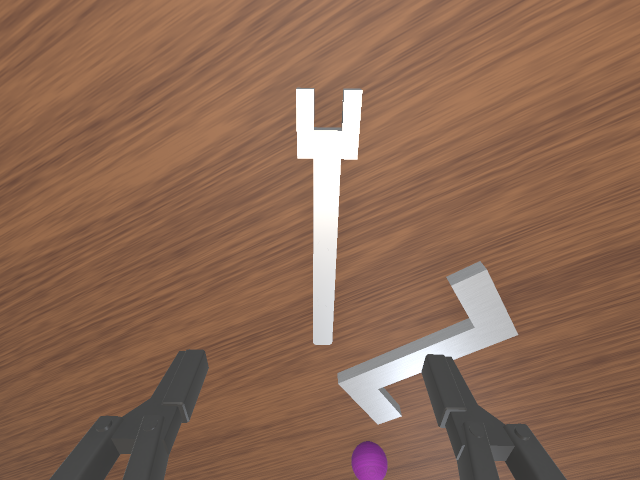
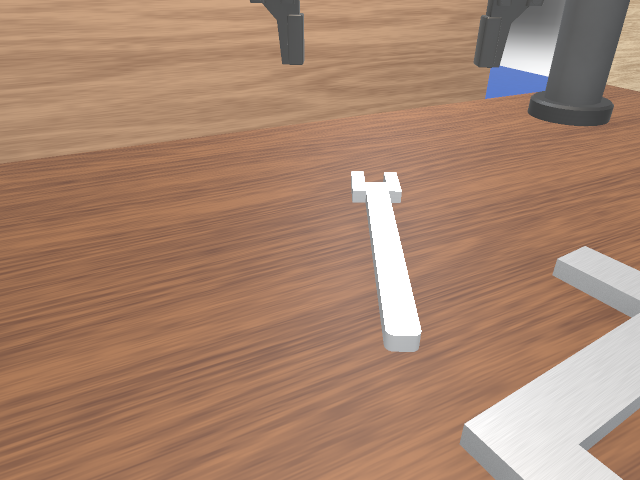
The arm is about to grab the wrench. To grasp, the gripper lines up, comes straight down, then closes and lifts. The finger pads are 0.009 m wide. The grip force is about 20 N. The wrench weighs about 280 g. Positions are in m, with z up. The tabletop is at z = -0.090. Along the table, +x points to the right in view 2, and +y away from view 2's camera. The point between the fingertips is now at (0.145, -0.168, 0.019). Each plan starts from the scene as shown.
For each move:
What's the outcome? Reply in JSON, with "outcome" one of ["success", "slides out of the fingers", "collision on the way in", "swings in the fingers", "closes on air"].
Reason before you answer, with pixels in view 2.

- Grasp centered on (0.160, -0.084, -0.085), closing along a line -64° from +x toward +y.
Open fingertips: (355, 163) and (418, 205)
Their height above the table: 0.005 m
Way in: clear.
The fingers overlap it by 0.004 m from their tips.
Width at the pads: 0.037 m
Once gripped, the pads press on it head-on.
Weight: about 280 g
Center of mass: (382, 230), 0.069 m horizontally from the middle of where it's gripped
The pads can hold that.
Answer: {"outcome": "success"}

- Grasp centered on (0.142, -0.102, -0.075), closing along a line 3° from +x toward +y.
Open fingertips: (303, 181) and (424, 179)
Their height above the table: 0.015 m
Way in: clear.
Between the pads: nothing. They close 0.005 m short of it.
Answer: {"outcome": "closes on air"}

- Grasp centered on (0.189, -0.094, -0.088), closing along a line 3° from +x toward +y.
Open fingertips: (364, 192) and (480, 190)
Their height above the table: 0.002 m
Way in: a finger hits the wrench at (363, 181).
Answer: {"outcome": "collision on the way in"}

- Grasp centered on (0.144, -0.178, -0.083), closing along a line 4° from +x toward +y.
Open fingertips: (304, 241) and (449, 238)
Their height above the table: 0.007 m
Way in: clear.
The fingers overlap it by 0.003 m from their tips.
Width at the pads: 0.017 m
Once gripped, the pads press on it about 5° from head-on.
Weight: about 280 g
Center of mass: (382, 230), 0.016 m horizontally from the middle of where it's gripped
The pads can hold that.
Answer: {"outcome": "success"}

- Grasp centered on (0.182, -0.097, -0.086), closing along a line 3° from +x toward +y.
Open fingertips: (356, 191) and (473, 189)
Their height above the table: 0.004 m
Way in: a finger hits the wrench at (357, 188).
Answer: {"outcome": "collision on the way in"}
